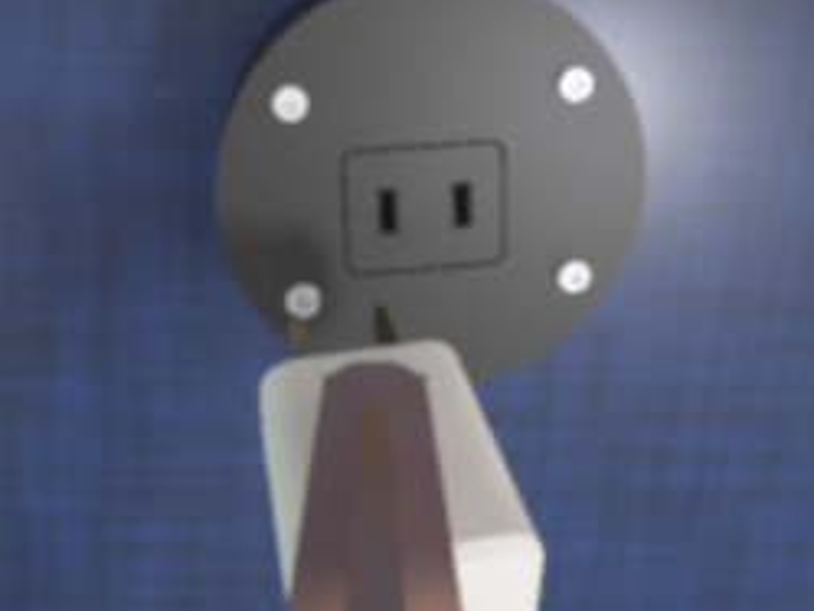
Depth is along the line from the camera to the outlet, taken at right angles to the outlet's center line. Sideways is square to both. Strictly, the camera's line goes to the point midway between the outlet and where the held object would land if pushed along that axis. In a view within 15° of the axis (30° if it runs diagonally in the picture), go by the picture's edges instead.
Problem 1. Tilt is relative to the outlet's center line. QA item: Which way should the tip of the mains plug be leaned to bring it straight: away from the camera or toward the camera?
The tip should be leaned 15° away from the camera.
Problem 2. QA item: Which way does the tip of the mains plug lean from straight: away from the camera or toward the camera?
The tip leans 15° toward the camera.
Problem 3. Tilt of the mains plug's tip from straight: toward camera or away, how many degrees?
Toward, 15°
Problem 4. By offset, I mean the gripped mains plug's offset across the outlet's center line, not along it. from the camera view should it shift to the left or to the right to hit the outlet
to the right
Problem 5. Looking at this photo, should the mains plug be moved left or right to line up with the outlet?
It should be moved right.
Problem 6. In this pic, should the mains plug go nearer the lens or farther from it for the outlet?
Nearer
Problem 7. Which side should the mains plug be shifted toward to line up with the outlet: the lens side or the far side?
the lens side
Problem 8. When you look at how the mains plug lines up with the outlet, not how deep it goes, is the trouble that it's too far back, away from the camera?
Yes
